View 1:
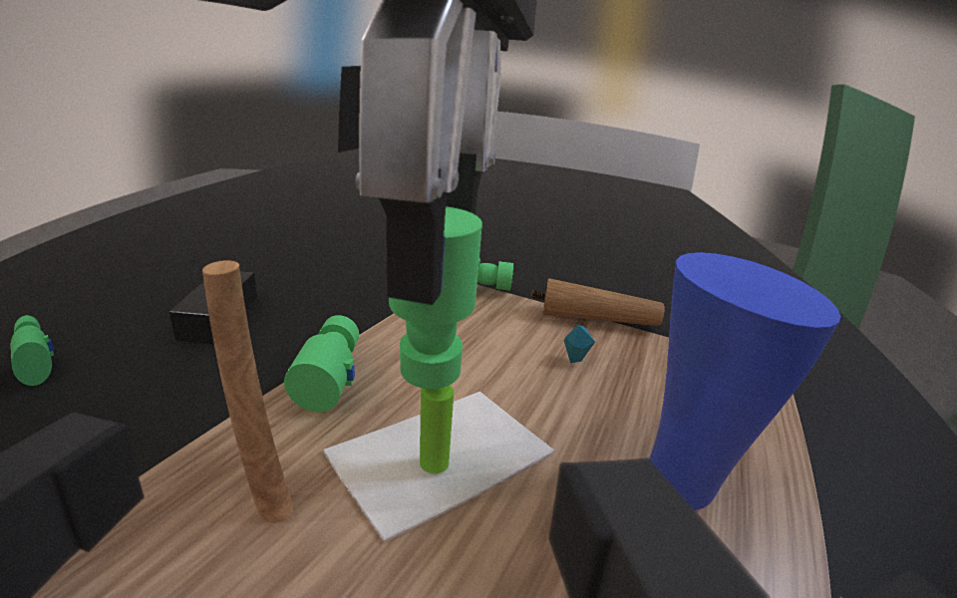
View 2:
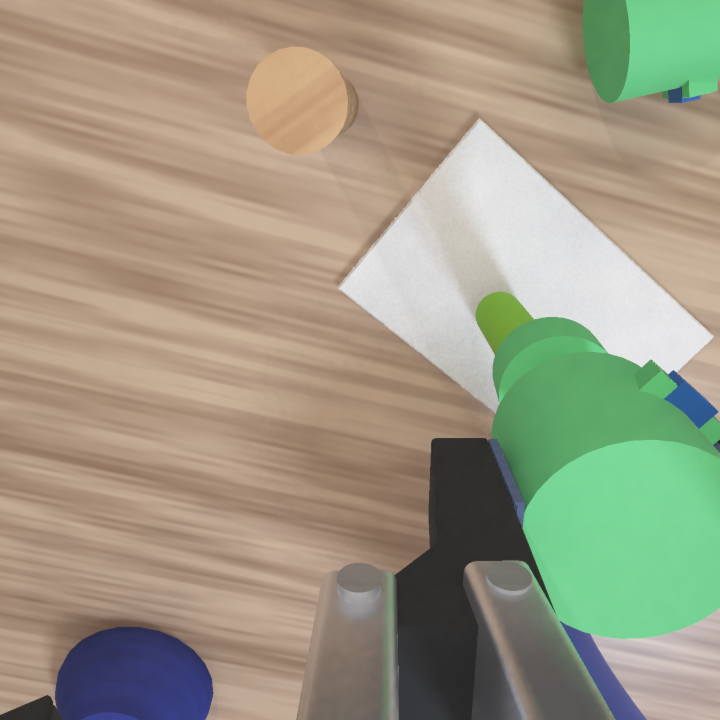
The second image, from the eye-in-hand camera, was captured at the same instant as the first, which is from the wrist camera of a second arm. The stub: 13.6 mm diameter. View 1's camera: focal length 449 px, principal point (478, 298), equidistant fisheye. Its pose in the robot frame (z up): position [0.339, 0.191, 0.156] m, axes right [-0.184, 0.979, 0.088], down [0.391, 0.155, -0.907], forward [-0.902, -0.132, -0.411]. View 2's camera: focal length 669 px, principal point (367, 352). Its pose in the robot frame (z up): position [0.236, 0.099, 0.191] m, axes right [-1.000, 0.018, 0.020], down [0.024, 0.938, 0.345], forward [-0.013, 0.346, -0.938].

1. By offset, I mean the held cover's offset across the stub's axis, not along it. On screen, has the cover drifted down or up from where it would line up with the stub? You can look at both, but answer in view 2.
Up
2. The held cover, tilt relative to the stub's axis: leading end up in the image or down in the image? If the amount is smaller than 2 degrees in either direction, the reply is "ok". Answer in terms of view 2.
ok
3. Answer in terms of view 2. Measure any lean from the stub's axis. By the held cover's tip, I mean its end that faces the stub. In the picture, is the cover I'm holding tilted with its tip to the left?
No
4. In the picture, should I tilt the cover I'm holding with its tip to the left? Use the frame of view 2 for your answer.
Yes
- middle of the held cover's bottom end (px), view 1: (430, 369)
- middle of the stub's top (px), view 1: (437, 387)
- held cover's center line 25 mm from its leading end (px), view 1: (431, 316)
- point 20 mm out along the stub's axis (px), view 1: (439, 344)
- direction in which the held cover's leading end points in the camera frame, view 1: [-0.08, 0.87, 0.49]
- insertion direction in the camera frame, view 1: [-0.09, 0.91, 0.41]
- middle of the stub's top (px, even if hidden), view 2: (537, 369)
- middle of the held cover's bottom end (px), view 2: (547, 369)
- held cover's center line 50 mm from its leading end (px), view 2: (611, 494)
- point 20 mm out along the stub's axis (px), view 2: (563, 406)
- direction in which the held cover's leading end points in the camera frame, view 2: [0.07, -0.35, 0.93]
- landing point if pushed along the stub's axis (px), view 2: (538, 356)
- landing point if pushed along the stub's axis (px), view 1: (429, 385)
